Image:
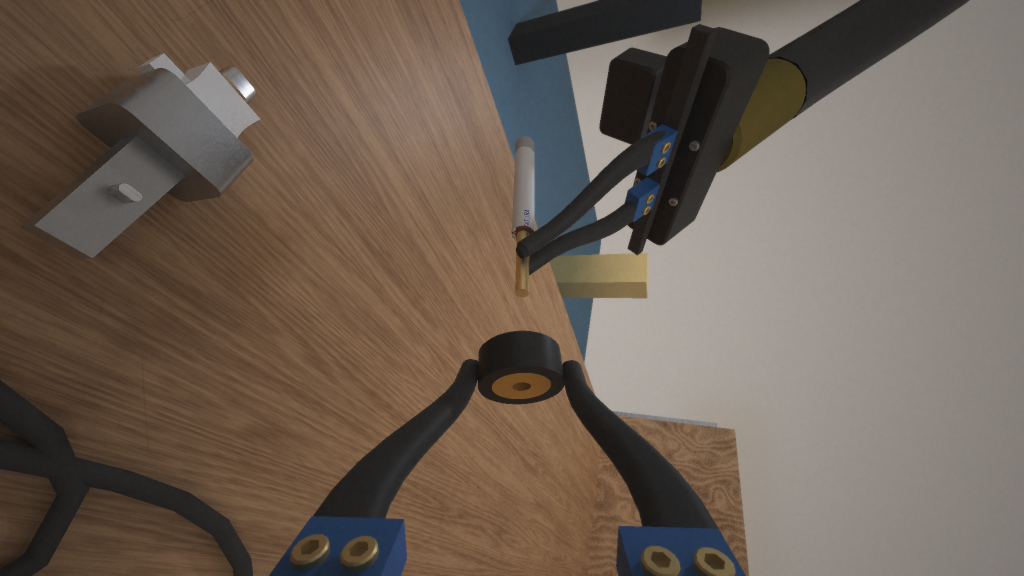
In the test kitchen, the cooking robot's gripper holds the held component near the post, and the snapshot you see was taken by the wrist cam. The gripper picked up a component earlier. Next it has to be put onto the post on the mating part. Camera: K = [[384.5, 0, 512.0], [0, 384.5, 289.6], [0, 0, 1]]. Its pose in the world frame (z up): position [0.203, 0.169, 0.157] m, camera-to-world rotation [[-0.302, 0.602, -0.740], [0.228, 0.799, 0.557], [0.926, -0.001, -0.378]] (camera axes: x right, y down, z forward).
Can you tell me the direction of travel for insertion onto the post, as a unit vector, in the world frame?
[-0.93, -0.30, -0.20]
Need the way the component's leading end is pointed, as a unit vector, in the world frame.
[-0.92, -0.27, -0.28]
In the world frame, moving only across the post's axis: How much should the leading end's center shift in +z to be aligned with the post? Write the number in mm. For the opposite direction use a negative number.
+1.0
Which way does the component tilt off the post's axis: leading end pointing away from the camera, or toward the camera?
away
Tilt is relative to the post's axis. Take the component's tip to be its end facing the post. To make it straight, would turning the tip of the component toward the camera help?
Yes
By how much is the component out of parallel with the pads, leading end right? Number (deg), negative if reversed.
-4.4
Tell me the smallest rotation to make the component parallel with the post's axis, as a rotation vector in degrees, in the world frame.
[-2, 5, 1]
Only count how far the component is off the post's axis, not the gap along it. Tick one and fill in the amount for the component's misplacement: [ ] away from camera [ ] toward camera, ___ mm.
Away from camera, 1.5 mm
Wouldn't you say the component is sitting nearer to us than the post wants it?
No
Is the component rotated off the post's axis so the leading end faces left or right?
left
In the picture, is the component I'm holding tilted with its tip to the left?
Yes
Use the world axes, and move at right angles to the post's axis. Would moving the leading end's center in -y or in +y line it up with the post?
-y
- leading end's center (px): x=519, y=351
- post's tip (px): x=522, y=293
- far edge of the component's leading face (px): x=519, y=371
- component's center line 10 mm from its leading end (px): x=520, y=376
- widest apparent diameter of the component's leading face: 81 px
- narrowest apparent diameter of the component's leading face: 41 px
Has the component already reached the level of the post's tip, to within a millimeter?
no
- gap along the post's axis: 25.9 mm
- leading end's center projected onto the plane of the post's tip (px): x=520, y=295
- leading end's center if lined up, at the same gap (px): x=520, y=350
